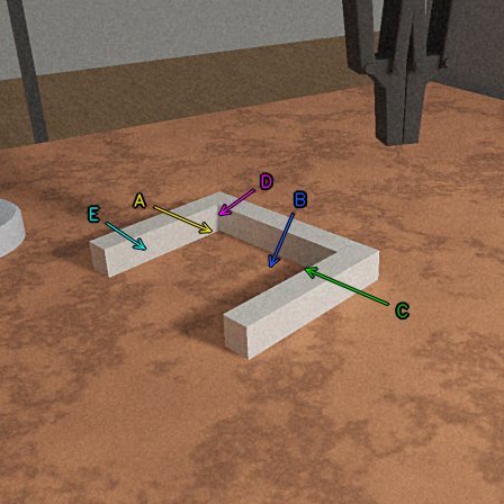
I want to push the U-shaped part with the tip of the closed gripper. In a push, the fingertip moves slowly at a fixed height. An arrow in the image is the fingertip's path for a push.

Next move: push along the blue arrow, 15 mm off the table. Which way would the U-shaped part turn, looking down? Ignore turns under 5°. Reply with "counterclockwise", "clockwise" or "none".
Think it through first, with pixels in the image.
The push goes from [293, 213] to [270, 265].
In the image, it goes mostly down.
The center of mass is at [249, 251]. Projected to the push's height, it's at [249, 245].
The push's line passes right of the center of mass.
Pushing down, right of the center of mass, turns it clockwise.
Answer: clockwise
